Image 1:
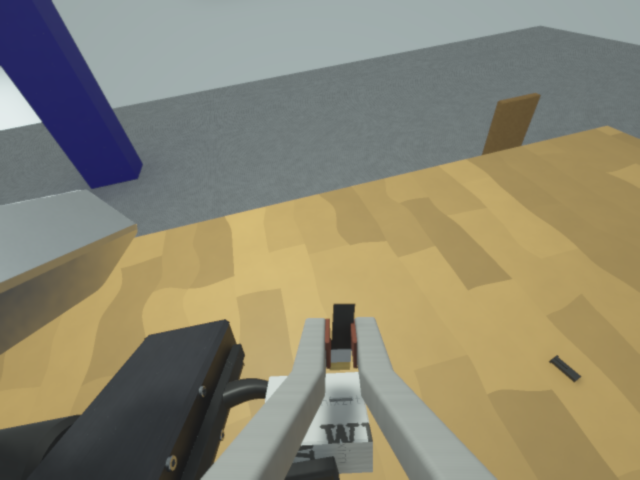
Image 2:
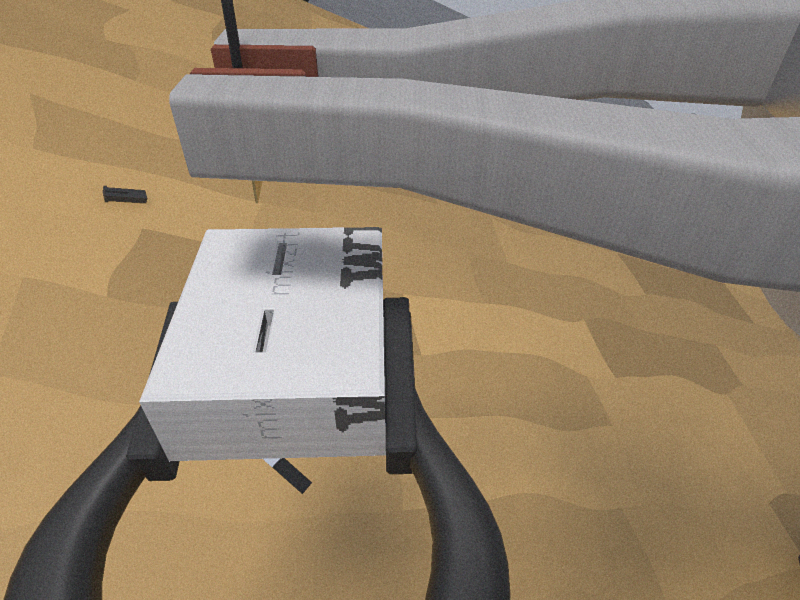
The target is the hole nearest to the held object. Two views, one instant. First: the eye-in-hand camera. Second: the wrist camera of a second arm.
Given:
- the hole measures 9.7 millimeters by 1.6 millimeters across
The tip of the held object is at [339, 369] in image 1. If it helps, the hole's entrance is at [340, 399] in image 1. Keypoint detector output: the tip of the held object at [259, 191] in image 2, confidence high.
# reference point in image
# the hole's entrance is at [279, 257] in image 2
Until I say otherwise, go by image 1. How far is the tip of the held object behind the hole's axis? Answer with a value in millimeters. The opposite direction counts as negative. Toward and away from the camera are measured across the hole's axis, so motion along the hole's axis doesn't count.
1.5
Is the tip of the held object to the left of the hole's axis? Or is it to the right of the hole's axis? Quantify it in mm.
0.1 mm right
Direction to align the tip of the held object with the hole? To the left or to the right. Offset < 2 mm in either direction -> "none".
none
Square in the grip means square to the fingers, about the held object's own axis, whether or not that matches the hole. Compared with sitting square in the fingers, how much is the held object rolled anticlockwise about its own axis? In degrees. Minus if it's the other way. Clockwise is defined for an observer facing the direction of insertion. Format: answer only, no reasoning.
8
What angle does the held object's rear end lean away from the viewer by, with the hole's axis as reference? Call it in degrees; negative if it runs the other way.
0
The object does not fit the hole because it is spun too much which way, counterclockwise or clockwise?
counterclockwise
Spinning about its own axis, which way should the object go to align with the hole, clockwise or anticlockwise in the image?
It should go clockwise.
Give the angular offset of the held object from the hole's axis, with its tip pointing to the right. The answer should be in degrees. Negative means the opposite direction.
-5
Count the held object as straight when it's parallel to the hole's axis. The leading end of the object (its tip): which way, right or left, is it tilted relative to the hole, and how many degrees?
Left, 5°
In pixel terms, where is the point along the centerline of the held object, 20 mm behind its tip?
[342, 327]
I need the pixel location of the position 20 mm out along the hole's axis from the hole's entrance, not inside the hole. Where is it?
[339, 359]
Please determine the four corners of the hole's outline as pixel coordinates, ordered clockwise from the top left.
[329, 398], [352, 397], [352, 400], [329, 401]
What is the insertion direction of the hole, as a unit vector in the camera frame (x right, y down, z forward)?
[0.06, 0.95, 0.30]
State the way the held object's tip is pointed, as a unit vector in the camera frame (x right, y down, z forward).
[-0.03, 0.95, 0.30]
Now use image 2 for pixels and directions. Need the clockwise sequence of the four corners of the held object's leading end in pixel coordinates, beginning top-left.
[260, 181], [262, 181], [258, 203], [255, 203]
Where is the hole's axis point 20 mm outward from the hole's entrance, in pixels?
[261, 157]
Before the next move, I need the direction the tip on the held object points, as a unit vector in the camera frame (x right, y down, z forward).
[0.00, 0.80, 0.60]
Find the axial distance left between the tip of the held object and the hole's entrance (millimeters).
13.7
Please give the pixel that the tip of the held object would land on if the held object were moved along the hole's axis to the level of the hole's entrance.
[271, 256]
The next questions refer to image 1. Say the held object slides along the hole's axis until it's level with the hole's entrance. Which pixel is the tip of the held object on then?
[340, 396]
